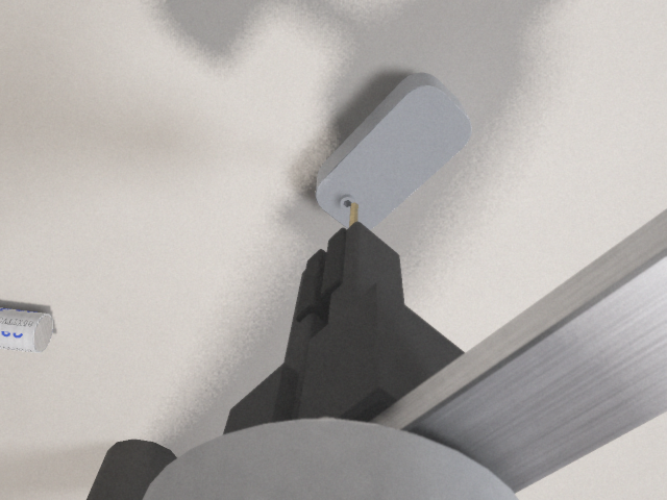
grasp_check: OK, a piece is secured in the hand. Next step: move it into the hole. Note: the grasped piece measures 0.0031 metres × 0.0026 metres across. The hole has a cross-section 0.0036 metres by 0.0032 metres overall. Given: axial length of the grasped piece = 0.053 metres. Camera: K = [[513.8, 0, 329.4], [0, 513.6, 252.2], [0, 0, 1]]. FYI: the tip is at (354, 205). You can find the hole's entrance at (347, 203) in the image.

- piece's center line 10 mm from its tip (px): (353, 217)
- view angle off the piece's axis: 25 deg
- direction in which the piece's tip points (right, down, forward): [0.06, -0.50, 0.86]
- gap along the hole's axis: 20.2 mm
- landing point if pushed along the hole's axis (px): (354, 179)

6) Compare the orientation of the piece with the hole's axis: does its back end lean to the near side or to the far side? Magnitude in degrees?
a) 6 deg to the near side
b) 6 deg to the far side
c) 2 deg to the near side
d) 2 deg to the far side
a

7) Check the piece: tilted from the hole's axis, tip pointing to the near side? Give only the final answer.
no

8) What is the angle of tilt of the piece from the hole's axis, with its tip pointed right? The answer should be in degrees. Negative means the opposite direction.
2

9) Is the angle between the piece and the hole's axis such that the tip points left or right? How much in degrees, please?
right, 2 deg

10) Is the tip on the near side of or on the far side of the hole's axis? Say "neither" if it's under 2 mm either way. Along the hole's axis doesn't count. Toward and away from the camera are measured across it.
near side

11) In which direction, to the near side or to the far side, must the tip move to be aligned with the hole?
far side

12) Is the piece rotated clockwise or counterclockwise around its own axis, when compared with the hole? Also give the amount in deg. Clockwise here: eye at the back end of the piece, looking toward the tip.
Hard to tell from this view: somewhere between 28 deg clockwise and 10 deg counterclockwise. A closer look or another angle would help.

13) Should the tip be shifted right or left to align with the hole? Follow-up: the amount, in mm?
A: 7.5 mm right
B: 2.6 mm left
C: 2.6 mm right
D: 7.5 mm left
B

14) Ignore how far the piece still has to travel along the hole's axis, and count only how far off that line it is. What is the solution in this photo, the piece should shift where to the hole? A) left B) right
A
